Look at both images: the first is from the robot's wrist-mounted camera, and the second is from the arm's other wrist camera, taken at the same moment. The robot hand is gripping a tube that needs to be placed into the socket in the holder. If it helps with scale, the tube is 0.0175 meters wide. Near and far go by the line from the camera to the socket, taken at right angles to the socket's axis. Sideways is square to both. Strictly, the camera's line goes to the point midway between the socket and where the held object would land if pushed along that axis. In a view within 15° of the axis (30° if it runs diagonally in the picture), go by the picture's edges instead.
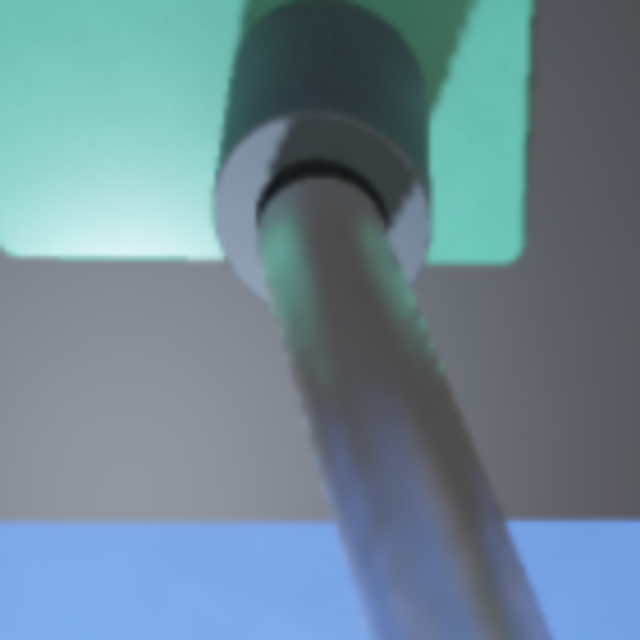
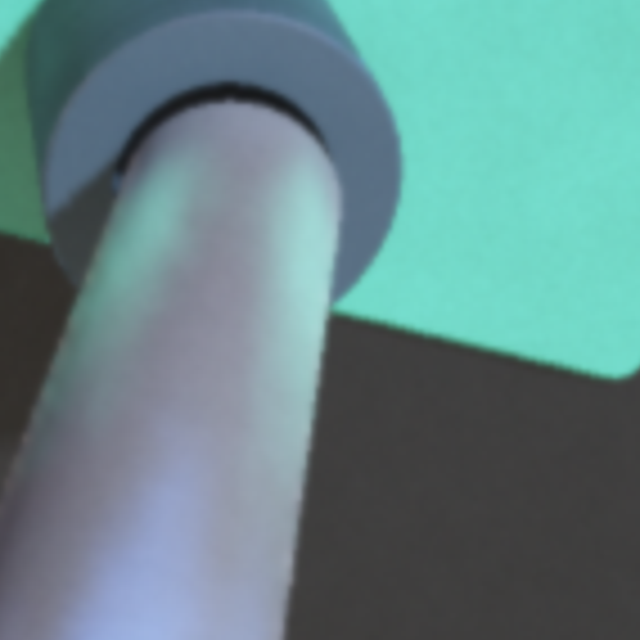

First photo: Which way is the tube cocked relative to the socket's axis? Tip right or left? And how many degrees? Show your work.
Tip at [321, 244]
50 mm back along its center line: [396, 459]
If it were straight, that would be at [307, 484]
The difference has a component of 86.4 px right
At about 8.98 px/mm, that's 86.4 / 8.98 = 9.6 mm
Its back end leans asin(9.6 / 50) = 11° that way, so its tip points left
Final answer: 11° left
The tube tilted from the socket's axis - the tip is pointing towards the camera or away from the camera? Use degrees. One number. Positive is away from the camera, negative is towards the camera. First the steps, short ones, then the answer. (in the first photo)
Tip at [321, 244]
50 mm back along its center line: [396, 459]
If it were straight, that would be at [307, 484]
The difference has a component of 27.9 px towards the camera
At about 7.24 px/mm, that's 27.9 / 7.24 = 3.9 mm
Its back end leans asin(3.9 / 50) = 4° that way, so its tip points away from the camera
Final answer: 4
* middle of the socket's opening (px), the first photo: [322, 224]
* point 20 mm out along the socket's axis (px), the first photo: [318, 308]
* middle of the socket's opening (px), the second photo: [221, 187]
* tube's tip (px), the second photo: [229, 206]
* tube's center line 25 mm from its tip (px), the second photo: [198, 325]
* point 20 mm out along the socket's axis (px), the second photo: [253, 278]
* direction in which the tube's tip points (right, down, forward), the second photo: [0.27, -0.44, 0.86]
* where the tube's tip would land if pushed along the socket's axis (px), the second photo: [222, 186]
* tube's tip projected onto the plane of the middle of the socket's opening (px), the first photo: [322, 225]
